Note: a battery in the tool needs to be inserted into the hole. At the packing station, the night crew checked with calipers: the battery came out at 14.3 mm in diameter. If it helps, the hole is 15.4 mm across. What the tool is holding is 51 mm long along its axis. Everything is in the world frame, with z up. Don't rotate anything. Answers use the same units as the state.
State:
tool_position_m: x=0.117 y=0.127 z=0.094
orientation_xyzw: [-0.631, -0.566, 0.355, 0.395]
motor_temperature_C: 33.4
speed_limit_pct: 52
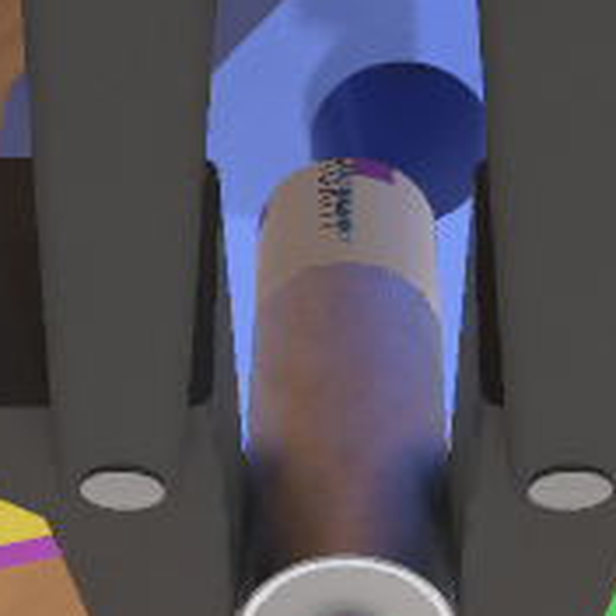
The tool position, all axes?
x=0.117 y=0.127 z=0.094
